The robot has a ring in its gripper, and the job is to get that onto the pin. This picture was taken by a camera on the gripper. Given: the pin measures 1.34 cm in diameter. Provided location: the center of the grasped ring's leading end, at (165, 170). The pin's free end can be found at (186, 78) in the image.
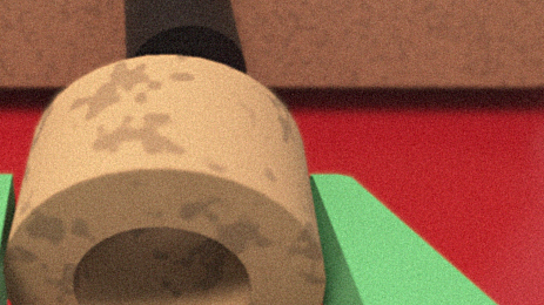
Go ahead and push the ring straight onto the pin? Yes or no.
No. Swing the ring's rear end 5 degrees to the right, pivoting on its leading end. Shift the ring 3.3 mm to the right and 0.6 mm nearer to the camera. Then guide it straight on.
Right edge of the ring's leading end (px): (304, 161)
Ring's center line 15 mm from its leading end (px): (161, 283)
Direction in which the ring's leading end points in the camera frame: [0.08, -0.67, 0.73]
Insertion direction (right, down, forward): [0.00, -0.68, 0.73]
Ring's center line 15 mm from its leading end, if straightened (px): (175, 284)
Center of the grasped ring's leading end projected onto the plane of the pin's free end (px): (158, 86)
